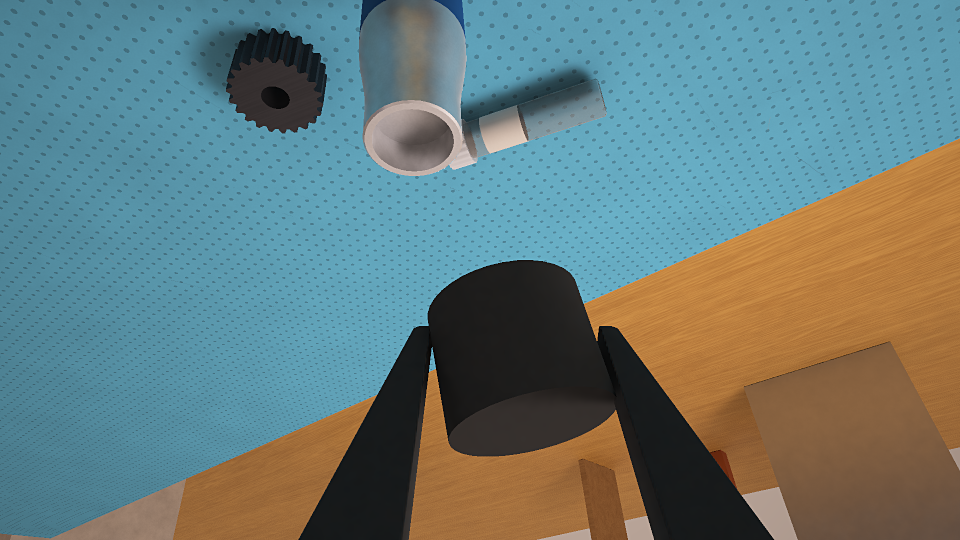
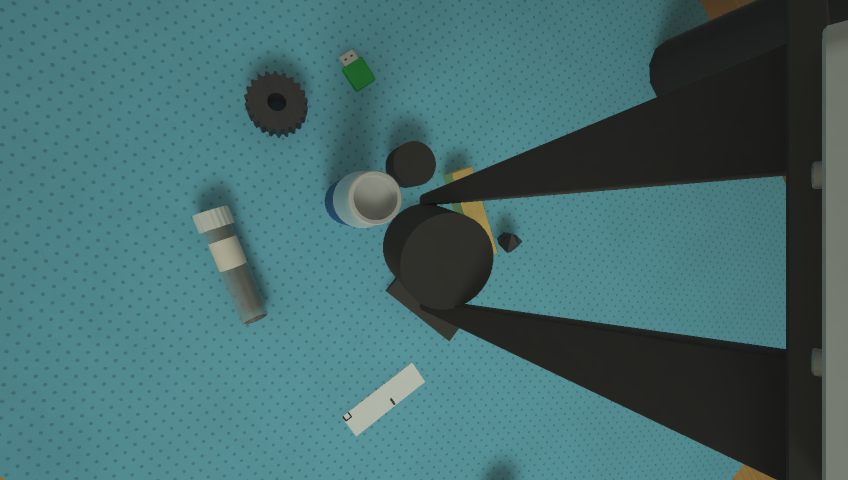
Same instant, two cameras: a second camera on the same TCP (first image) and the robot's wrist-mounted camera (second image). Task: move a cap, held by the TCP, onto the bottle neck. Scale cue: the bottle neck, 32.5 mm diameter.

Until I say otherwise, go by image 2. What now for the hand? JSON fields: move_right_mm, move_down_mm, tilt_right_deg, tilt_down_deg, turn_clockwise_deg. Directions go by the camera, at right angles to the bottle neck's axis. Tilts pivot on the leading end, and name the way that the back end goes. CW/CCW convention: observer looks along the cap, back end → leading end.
{"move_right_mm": -7.6, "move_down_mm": -23.0, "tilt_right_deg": 0, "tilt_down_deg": -7, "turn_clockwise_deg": 0}
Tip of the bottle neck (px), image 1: (413, 142)
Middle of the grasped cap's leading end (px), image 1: (502, 305)
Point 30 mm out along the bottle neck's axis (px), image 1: (413, 211)
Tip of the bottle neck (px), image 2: (375, 197)
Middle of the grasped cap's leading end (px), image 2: (423, 245)
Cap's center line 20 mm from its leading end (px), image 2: (438, 255)
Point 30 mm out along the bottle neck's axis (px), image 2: (387, 196)
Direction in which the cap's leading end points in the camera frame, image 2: [-0.30, -0.20, 0.93]
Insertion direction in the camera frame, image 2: [-0.31, -0.07, 0.95]
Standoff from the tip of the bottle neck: 69.2 mm
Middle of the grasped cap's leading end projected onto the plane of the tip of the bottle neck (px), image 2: (388, 236)
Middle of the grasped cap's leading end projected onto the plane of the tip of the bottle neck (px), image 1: (483, 119)
